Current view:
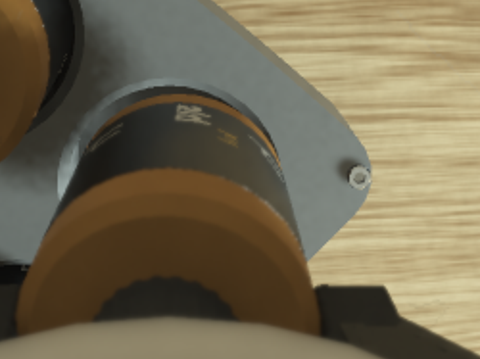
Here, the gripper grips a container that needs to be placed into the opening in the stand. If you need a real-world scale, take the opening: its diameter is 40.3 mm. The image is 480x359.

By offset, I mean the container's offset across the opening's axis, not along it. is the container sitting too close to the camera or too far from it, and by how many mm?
too close to the camera, 4.1 mm
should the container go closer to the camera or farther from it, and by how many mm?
farther from the camera, 4.1 mm
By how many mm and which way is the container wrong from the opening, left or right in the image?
1.9 mm right
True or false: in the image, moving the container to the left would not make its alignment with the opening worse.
True
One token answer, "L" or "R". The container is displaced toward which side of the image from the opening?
R
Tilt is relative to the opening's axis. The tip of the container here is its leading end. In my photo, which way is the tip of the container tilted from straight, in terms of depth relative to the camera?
Away from the camera
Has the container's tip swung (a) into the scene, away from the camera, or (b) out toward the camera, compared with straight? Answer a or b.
a
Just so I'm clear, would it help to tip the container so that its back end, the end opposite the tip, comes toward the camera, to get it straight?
No
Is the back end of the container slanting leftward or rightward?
It slants leftward.
